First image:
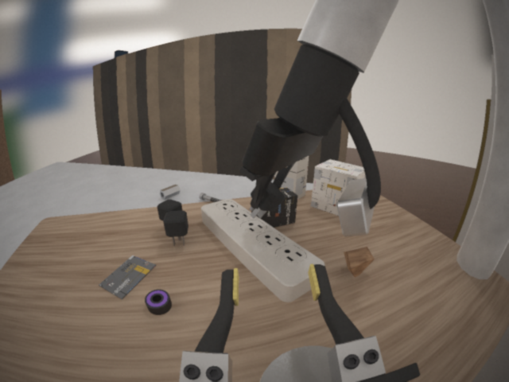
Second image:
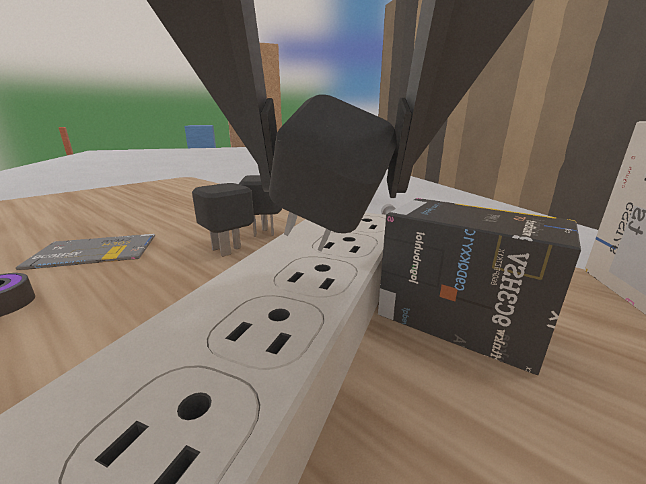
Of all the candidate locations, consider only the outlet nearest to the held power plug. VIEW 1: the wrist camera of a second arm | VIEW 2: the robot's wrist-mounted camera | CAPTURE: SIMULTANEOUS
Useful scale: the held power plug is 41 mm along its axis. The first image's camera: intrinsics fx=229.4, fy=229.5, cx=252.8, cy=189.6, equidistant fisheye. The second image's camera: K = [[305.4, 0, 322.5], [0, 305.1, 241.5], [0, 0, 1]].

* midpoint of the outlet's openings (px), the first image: (253, 226)
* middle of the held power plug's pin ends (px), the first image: (253, 213)
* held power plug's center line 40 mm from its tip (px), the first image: (273, 189)
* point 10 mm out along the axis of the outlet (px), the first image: (253, 219)
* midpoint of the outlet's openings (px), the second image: (316, 274)
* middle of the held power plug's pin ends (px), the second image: (311, 227)
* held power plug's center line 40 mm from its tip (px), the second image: (343, 131)
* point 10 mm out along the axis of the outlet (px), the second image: (316, 250)
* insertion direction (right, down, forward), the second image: [0.00, 0.93, 0.37]
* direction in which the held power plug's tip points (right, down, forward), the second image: [-0.24, 0.58, 0.78]
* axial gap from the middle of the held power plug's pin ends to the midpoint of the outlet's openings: 19 mm
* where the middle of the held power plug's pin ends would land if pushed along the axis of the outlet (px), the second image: (312, 274)
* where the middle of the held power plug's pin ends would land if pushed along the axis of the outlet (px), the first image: (253, 227)
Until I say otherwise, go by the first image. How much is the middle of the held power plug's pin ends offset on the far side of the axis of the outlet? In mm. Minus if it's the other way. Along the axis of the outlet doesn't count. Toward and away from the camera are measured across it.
-2
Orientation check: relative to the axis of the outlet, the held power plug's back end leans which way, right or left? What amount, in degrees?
right, 34 degrees
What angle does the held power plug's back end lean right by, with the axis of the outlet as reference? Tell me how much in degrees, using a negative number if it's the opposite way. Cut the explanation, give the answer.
34
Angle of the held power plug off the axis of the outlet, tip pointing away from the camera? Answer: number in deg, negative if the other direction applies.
5
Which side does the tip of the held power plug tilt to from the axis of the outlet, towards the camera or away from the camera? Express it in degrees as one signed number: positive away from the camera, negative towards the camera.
5
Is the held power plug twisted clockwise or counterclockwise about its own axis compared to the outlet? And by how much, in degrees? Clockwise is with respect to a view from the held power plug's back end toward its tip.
counterclockwise, 5 degrees
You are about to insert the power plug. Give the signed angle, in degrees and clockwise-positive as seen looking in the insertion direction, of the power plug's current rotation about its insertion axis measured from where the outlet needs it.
-5°
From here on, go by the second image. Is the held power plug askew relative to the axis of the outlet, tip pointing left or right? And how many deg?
left, 13 degrees
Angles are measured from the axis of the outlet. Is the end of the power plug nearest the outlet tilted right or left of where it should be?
left
